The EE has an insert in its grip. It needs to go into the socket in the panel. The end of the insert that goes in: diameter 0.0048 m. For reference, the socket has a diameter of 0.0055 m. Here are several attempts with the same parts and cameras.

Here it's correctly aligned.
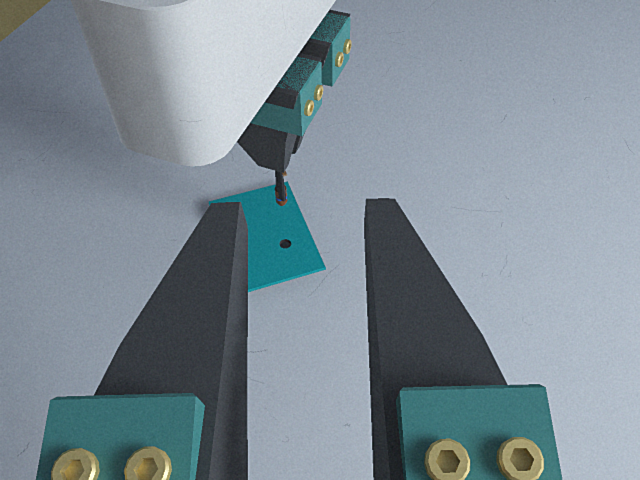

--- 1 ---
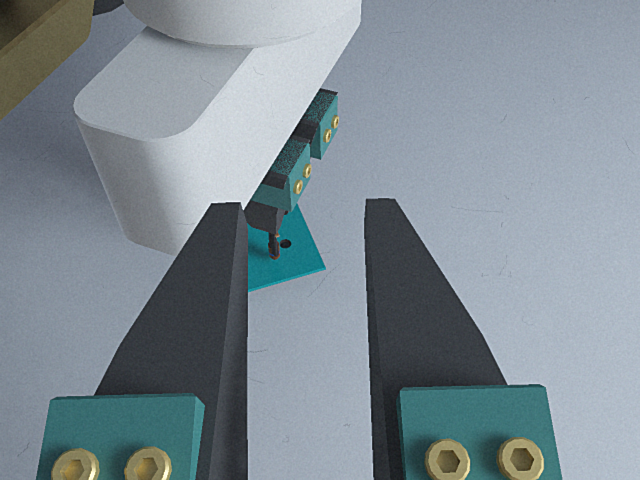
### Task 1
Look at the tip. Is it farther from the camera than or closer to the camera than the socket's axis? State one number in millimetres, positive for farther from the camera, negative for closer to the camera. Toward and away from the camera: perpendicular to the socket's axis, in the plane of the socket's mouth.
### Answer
-9
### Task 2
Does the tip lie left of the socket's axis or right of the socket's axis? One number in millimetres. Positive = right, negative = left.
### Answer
-5
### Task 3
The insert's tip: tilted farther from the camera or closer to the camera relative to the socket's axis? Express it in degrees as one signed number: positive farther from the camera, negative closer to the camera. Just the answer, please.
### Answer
0
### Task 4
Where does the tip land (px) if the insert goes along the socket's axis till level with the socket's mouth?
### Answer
(275, 260)

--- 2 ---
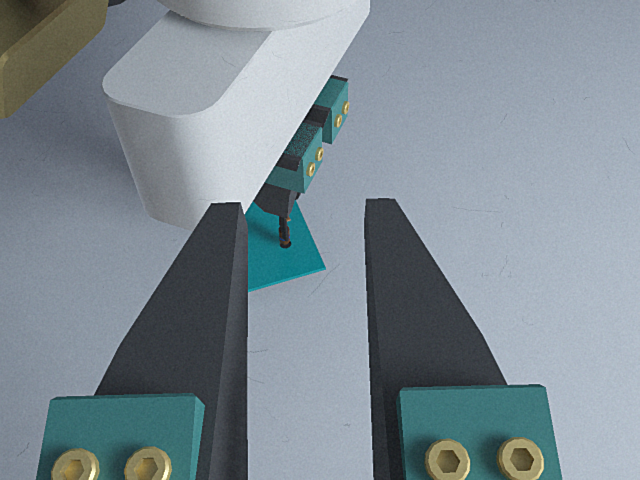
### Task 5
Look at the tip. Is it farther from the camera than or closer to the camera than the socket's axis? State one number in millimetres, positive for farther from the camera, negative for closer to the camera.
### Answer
0
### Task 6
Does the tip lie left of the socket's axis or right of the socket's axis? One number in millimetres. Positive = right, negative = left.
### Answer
0
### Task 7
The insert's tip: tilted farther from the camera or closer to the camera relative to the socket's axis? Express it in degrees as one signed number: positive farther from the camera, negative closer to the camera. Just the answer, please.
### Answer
0
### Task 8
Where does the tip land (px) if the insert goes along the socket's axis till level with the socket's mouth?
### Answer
(285, 244)

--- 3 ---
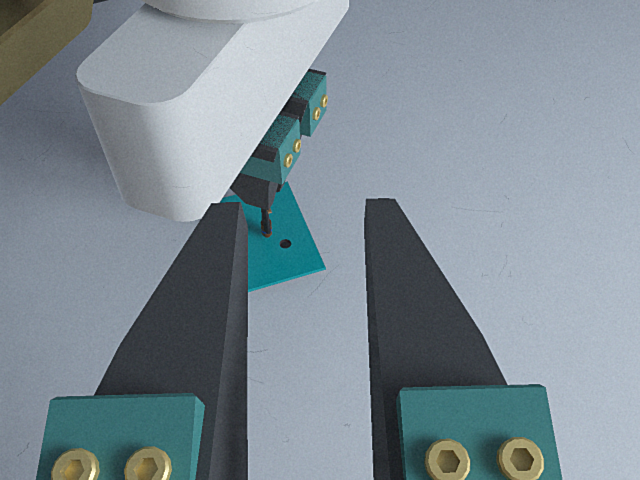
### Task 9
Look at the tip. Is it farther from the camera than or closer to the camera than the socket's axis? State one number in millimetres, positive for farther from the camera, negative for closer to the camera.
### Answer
6
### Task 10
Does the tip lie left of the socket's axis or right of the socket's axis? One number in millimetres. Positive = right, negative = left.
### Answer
-8
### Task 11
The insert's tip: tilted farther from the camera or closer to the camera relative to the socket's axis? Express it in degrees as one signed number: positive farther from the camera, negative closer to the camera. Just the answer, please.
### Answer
-1
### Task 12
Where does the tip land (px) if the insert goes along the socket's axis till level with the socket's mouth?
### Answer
(267, 235)

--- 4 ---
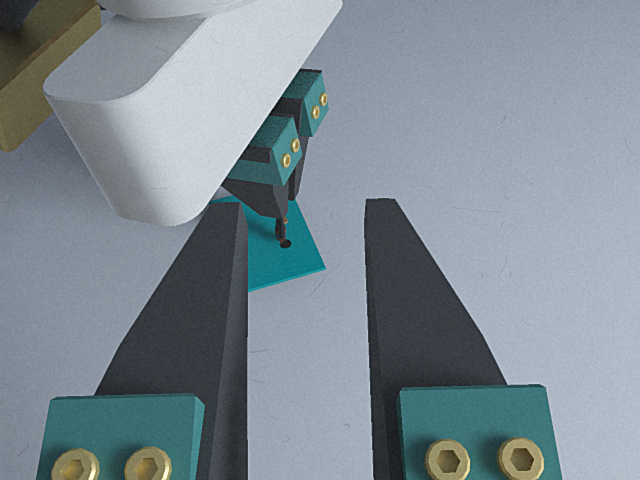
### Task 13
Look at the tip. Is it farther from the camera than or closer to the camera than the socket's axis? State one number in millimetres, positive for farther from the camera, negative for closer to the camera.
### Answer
2
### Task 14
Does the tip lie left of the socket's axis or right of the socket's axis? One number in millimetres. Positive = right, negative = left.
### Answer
-2
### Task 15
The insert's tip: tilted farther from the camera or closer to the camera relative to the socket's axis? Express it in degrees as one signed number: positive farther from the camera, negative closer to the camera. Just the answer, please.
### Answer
5
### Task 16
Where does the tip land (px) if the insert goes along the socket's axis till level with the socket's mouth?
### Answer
(281, 240)

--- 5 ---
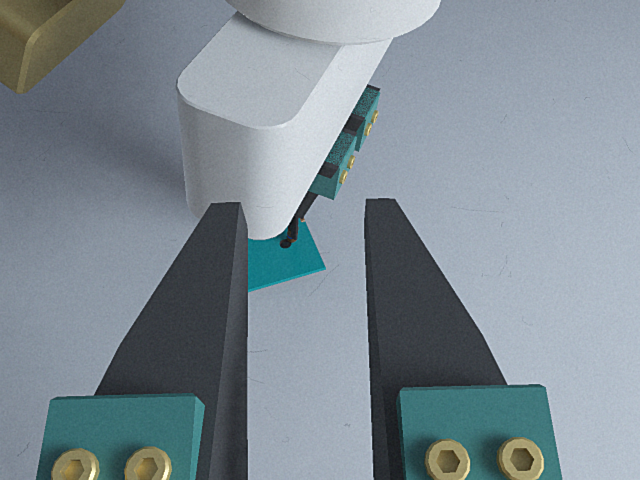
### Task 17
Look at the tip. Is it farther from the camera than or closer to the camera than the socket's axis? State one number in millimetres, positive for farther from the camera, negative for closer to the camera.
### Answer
1
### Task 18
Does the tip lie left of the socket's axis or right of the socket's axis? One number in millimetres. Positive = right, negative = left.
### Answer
3
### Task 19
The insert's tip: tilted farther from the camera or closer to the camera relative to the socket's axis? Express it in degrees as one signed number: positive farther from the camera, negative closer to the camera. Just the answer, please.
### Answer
2
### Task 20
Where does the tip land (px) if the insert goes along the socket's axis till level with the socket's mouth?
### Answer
(291, 241)
